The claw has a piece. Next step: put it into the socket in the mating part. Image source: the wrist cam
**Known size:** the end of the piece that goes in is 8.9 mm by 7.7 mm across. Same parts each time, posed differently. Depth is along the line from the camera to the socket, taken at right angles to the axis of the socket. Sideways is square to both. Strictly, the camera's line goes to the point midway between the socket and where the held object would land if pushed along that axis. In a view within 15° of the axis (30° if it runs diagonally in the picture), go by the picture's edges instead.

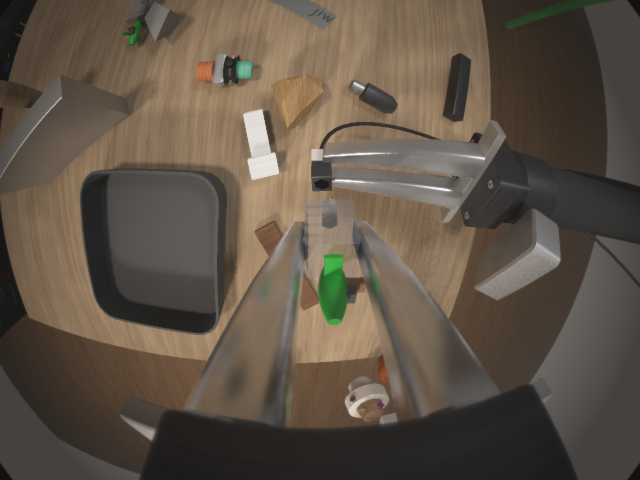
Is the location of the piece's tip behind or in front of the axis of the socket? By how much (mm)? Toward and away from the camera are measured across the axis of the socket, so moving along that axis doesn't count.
1 mm behind
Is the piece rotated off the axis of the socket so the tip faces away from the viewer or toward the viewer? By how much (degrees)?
18.0° away
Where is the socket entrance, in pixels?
(321, 184)
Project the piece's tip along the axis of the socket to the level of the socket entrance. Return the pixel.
(327, 185)

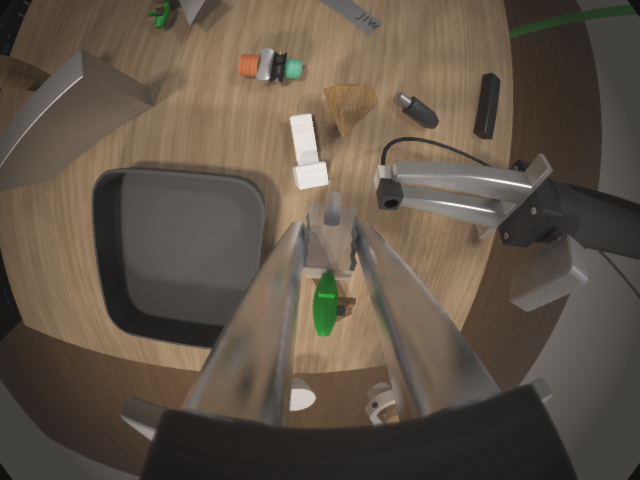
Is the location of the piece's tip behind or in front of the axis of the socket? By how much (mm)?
16 mm in front
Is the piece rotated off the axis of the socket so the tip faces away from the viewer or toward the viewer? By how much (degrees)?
5.9° toward
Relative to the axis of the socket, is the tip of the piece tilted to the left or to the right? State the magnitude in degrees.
6.7° right
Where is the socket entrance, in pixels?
(391, 203)
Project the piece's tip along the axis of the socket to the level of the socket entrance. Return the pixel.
(333, 193)

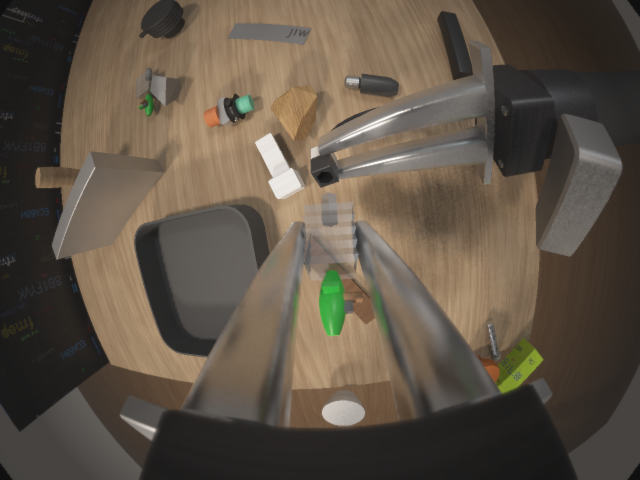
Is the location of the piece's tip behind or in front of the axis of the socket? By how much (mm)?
3 mm behind
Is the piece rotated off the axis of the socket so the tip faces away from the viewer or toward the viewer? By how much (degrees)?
7.7° toward
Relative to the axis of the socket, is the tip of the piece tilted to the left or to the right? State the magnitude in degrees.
0.6° right
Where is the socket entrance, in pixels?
(325, 177)
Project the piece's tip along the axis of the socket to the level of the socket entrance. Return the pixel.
(328, 182)

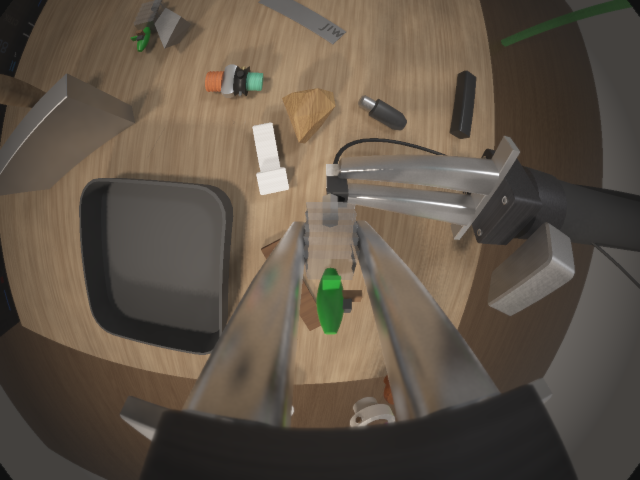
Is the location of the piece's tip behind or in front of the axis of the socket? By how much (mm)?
5 mm in front
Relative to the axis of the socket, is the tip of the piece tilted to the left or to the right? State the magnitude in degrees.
1.6° right
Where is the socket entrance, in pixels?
(337, 200)
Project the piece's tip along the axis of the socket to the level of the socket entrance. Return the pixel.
(329, 195)

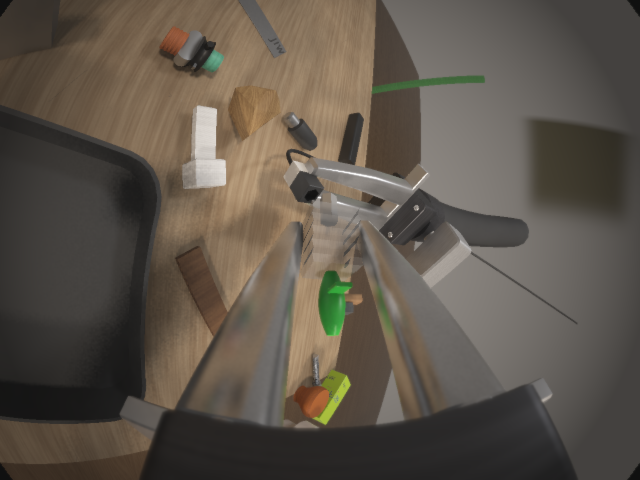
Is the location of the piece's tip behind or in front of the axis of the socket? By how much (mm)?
5 mm in front
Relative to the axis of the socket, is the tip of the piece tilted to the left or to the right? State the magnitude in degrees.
25.3° right
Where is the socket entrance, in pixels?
(311, 195)
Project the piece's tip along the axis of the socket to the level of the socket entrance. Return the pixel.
(318, 183)

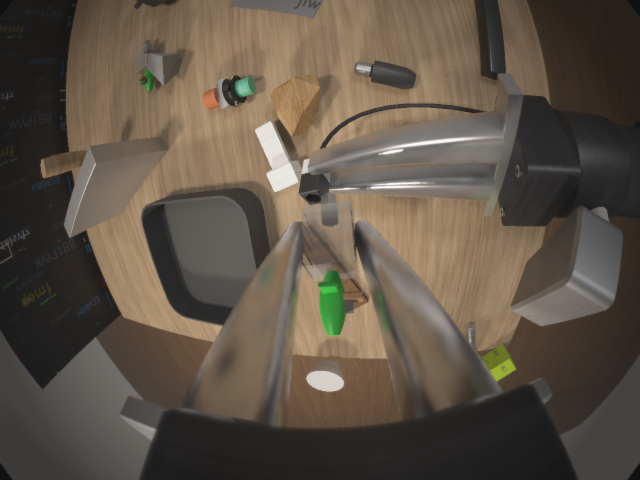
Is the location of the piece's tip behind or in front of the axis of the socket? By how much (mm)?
4 mm in front
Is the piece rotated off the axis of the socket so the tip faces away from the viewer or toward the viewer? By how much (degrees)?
6.3° away
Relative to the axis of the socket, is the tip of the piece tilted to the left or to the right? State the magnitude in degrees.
5.7° left
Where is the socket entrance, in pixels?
(313, 198)
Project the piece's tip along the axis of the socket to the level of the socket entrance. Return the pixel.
(329, 196)

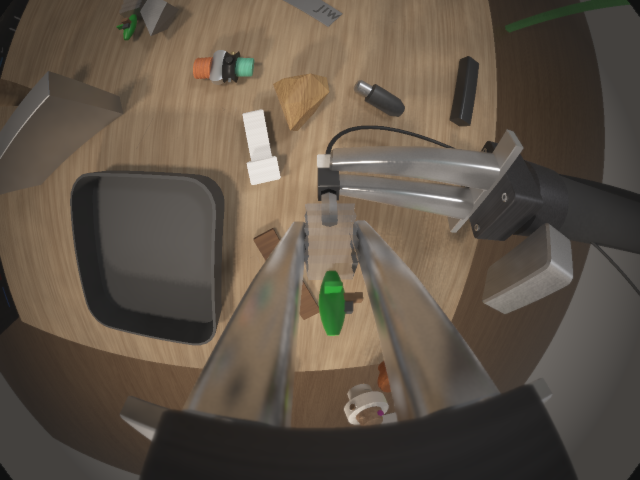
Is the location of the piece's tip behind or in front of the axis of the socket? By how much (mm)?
0 mm
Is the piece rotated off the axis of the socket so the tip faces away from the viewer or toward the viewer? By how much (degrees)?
0.0°
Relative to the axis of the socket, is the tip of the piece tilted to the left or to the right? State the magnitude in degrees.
0.0°
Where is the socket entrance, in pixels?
(328, 193)
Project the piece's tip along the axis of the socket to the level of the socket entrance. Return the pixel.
(328, 193)
